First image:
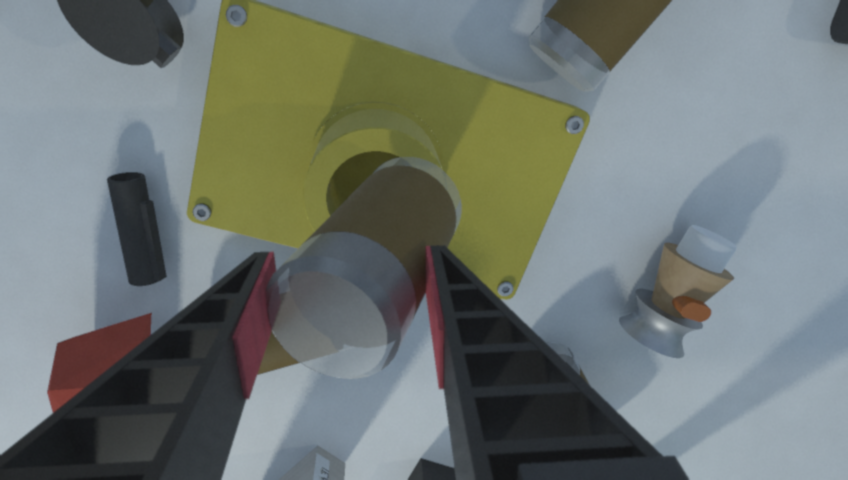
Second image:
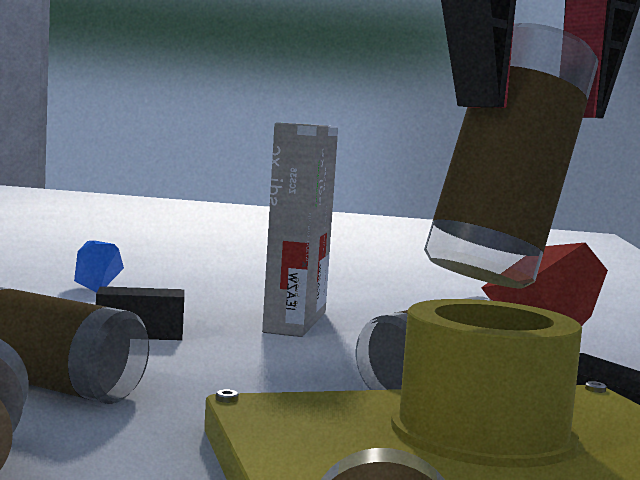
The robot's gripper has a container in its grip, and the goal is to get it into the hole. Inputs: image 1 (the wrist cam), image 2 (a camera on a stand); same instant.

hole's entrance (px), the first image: (376, 199)
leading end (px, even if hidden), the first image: (414, 202)
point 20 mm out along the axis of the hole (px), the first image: (376, 224)
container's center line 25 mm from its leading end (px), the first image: (386, 241)
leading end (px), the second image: (476, 273)
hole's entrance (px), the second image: (493, 316)
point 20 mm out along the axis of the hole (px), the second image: (500, 238)
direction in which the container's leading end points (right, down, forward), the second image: [-0.30, 0.95, -0.11]
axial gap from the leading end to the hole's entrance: 12 mm
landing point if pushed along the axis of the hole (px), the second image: (471, 322)
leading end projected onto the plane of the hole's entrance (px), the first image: (411, 188)

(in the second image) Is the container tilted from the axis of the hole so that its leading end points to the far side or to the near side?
near side

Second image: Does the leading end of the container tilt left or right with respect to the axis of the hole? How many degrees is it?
left, 11 deg

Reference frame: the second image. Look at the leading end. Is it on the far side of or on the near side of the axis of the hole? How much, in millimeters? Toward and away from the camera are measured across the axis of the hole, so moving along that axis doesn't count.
near side, 10 mm

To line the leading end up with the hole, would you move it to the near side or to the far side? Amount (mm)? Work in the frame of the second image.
far side, 10 mm

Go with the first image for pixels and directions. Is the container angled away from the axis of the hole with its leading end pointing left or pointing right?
right

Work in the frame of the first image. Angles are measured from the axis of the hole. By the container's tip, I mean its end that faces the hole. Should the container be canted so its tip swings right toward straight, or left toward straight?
Left

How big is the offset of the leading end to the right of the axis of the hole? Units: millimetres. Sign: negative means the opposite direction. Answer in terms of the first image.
11

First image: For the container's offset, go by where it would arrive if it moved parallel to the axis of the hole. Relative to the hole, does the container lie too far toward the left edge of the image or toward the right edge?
It lies too far toward the right edge.

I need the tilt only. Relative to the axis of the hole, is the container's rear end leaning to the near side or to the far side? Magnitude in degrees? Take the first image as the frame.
far side, 2 deg

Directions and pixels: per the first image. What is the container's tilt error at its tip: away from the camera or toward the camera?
The tip is off by 2° toward the camera.
